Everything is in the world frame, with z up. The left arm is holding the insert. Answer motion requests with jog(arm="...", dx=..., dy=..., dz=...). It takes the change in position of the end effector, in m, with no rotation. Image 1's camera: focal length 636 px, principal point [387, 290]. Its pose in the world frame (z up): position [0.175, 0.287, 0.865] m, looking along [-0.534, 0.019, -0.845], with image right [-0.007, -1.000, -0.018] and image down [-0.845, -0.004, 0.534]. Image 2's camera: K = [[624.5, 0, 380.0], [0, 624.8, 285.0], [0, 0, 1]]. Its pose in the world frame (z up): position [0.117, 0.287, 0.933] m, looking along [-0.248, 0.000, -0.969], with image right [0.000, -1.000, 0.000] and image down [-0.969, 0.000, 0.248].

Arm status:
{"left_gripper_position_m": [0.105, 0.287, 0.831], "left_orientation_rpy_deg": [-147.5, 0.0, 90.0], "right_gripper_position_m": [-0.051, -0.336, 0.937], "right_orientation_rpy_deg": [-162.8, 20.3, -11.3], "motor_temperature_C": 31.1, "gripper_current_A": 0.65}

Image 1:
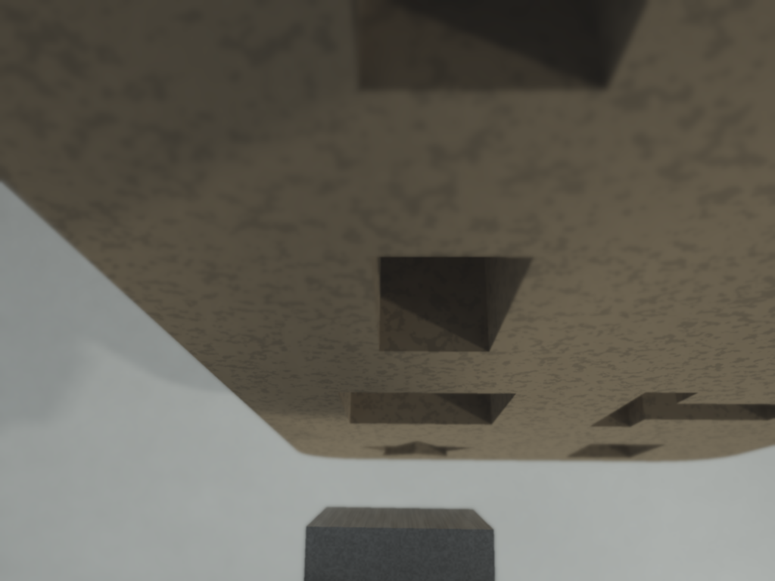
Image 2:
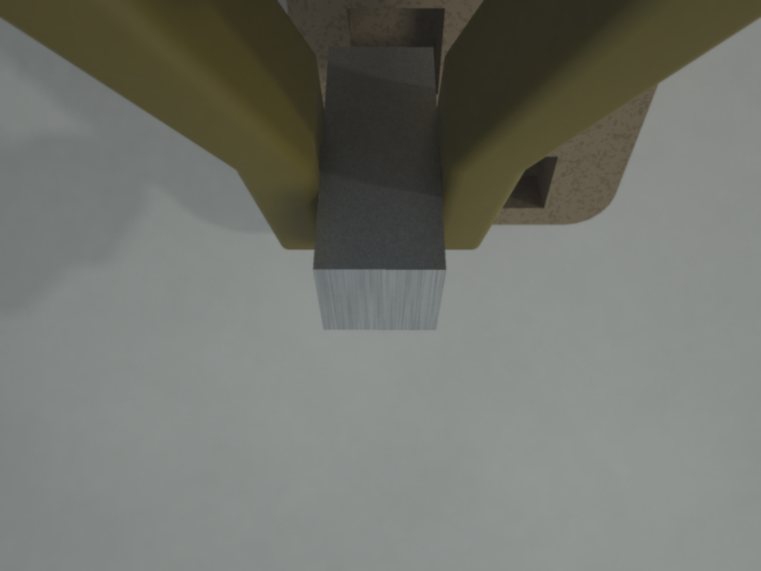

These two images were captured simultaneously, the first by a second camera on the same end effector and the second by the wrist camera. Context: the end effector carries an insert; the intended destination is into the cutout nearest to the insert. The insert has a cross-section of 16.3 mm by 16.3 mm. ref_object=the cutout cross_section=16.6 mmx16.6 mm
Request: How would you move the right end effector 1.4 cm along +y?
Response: jog(arm="right", dx=0.000, dy=0.014, dz=0.000)

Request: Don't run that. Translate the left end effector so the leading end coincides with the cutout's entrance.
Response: jog(arm="left", dx=0.006, dy=-0.002, dz=-0.008)

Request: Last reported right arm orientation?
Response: [-162.8, 20.3, -11.3]
